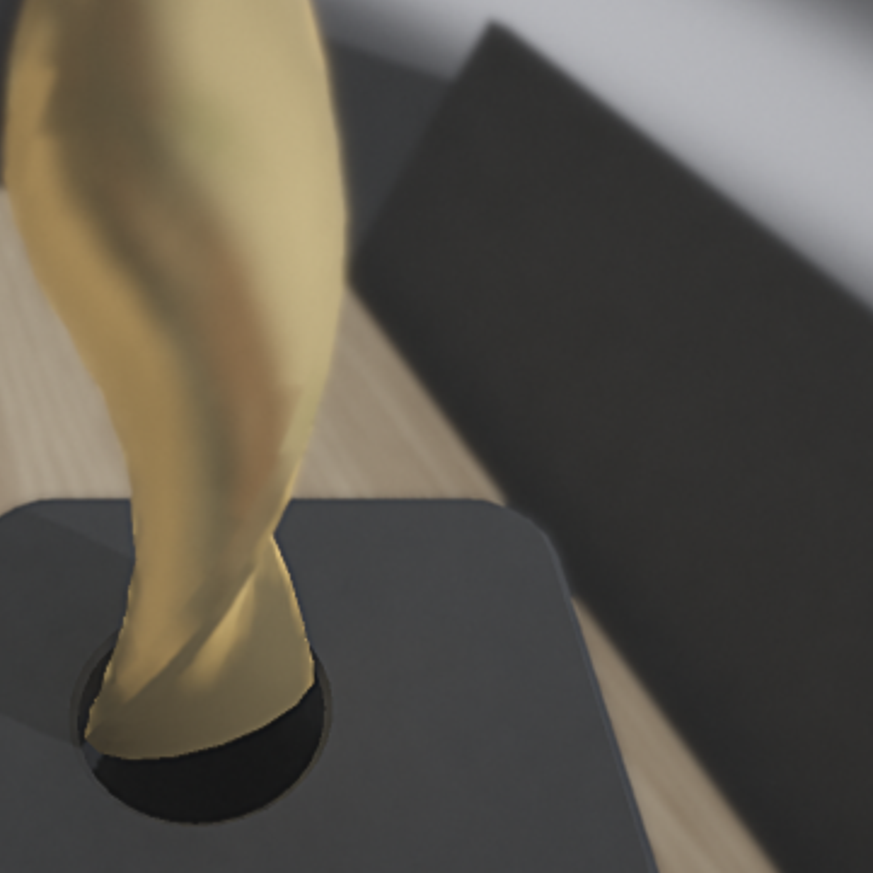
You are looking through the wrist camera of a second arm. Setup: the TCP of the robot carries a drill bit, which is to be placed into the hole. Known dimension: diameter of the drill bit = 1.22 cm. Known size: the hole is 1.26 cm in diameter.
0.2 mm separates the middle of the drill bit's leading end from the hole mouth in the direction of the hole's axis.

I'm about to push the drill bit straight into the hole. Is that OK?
Yes. It's lined up and straight, so guide it straight in.
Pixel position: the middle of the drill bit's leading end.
[202, 699]
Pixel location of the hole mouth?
[201, 702]
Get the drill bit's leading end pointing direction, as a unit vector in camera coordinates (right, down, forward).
[0.00, 0.84, 0.54]
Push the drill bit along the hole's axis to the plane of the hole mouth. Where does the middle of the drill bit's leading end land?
[203, 701]
